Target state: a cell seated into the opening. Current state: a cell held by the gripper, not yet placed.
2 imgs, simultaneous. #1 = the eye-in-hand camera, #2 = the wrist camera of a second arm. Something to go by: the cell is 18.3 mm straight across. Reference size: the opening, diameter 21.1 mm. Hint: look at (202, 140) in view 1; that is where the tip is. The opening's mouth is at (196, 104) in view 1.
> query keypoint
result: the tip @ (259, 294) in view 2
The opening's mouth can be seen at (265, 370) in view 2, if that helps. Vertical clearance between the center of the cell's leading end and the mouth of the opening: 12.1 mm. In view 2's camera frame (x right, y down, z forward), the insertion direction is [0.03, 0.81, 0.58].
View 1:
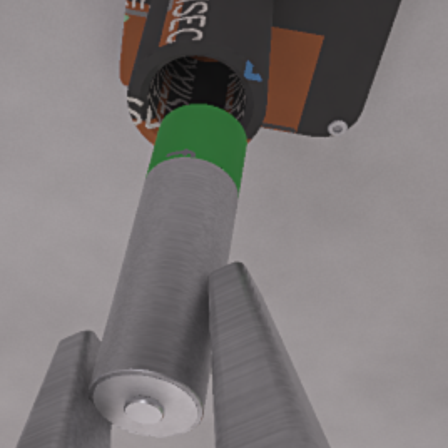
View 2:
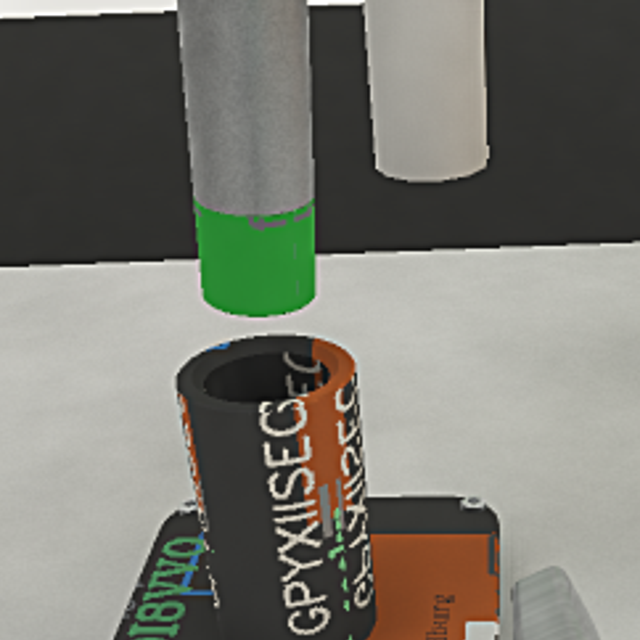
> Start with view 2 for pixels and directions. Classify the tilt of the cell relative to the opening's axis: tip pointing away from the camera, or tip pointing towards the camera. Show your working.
Tip at (259, 294)
30 mm back along its center line: (248, 102)
If it were straight, that would be at (234, 99)
The difference has a component of 2.6 px towards the camera
At about 1.66 px/mm, that's 2.6 / 1.66 = 1.6 mm
Its tail end leans asin(1.6 / 30) = 3° that way, so its tip points away from the camera
Final answer: away

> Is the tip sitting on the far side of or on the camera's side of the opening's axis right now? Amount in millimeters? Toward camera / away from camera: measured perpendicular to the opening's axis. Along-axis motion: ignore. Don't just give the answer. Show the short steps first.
View 2: tip at (259, 294), opening at (265, 370)
View 1: tip at (202, 140), opening at (196, 104)
Let g be the gap along the axis, d the offset away from view 2's camera, and s the offset to the right in view 2
s ≈ 0.6 mm
In view 2 it looks 12.0 mm out along the axis: 0.91 g + 0.41 d = 12.0
In view 1 it looks 2.4 mm across the axis (right is positive): 0.98 d + 0.19 s = 2.4
Solving: g = 12.1 mm, d = 2.3 mm
Final answer: far side, 2.3 mm

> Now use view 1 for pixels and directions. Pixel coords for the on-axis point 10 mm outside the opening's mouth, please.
(191, 131)

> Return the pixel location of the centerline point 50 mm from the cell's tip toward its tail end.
(161, 331)

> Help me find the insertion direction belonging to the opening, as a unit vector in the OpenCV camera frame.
[0.12, -0.71, 0.70]

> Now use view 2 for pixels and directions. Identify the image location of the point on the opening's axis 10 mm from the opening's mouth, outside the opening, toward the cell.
(258, 312)

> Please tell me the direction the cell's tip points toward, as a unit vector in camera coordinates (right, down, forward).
[-0.04, 0.79, 0.62]

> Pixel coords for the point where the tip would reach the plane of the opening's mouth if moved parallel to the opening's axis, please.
(268, 363)

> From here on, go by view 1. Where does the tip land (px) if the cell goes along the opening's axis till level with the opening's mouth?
(207, 106)

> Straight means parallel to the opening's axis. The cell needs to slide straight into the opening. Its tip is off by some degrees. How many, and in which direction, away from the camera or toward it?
4 degrees, toward the camera.

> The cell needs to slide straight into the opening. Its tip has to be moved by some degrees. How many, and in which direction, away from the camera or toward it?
4 degrees, away from the camera.

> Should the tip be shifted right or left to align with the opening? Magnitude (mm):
left, 2.4 mm

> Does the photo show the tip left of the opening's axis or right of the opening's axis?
right
